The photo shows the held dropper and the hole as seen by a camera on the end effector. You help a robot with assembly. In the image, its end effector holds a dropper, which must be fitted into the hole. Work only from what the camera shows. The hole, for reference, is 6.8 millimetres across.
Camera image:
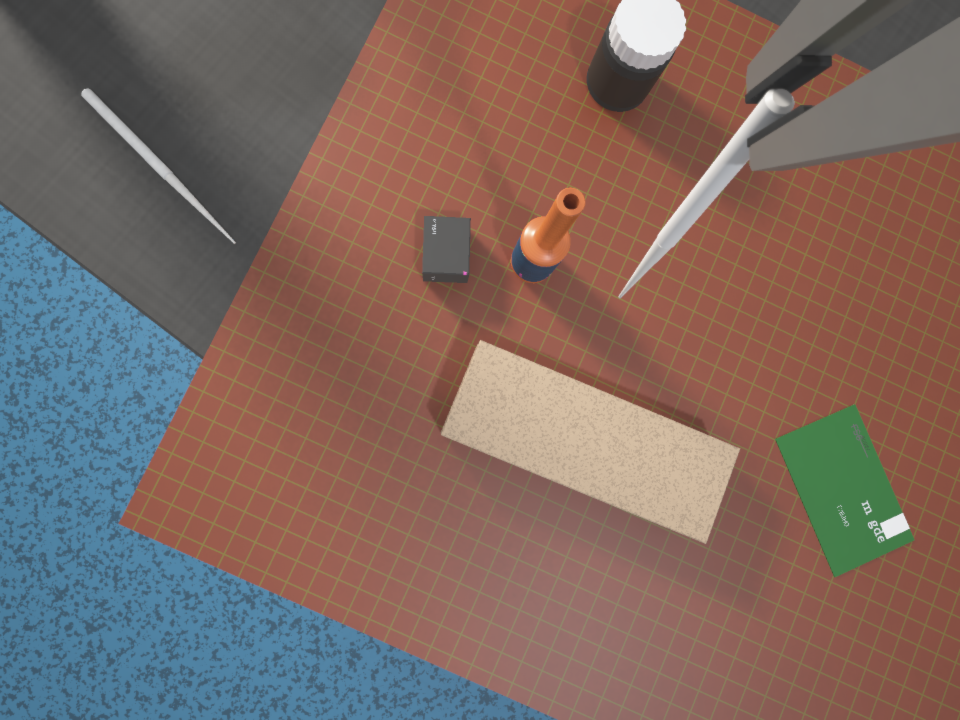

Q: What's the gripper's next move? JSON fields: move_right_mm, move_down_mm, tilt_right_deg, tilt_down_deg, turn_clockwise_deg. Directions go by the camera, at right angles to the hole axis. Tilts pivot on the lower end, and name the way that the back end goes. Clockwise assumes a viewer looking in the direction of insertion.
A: {"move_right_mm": -17.0, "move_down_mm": -41.4, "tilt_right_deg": 2, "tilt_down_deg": 9, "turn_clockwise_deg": 0}
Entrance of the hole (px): (571, 201)
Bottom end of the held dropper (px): (619, 296)
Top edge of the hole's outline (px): (571, 193)
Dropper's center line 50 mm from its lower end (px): (663, 243)
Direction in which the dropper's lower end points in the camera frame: [-0.04, 0.23, 0.97]
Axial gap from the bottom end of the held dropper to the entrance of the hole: 8.8 mm
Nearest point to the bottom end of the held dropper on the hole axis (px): (576, 194)
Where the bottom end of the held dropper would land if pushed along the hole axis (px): (613, 300)
